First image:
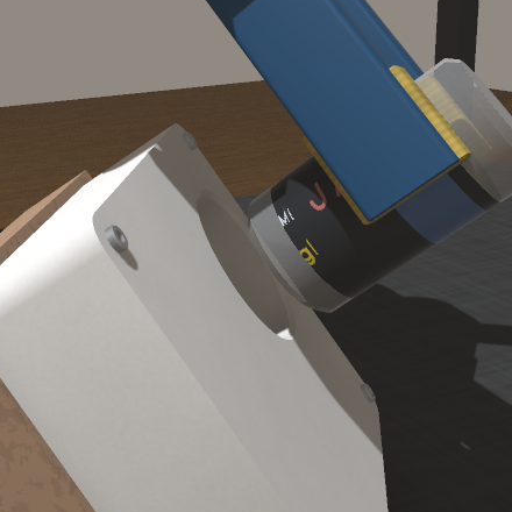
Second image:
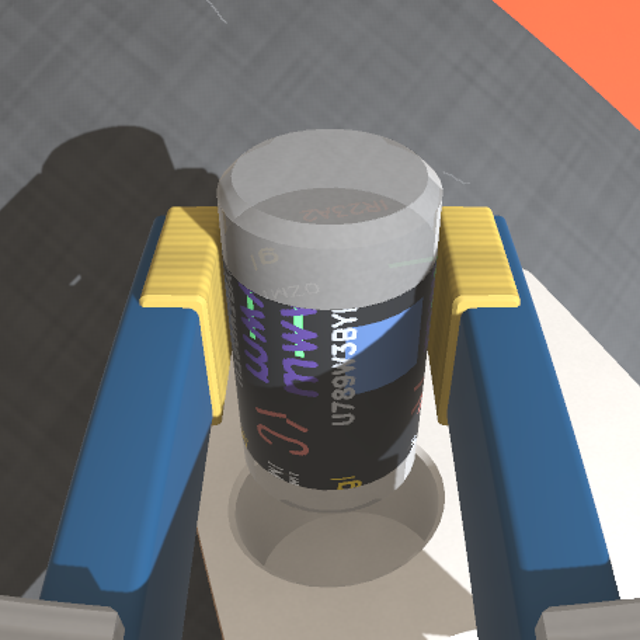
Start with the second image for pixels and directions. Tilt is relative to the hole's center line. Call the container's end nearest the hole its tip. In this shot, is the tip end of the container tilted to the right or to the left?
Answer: It's tilted to the left.

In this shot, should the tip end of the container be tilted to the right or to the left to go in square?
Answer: It should be tilted to the right.

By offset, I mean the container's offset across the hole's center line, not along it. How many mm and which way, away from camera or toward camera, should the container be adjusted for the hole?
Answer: 3.8 mm toward the camera.

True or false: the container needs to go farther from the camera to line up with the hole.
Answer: False

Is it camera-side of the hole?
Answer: No.

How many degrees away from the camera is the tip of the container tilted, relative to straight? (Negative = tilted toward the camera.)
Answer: 4.0°
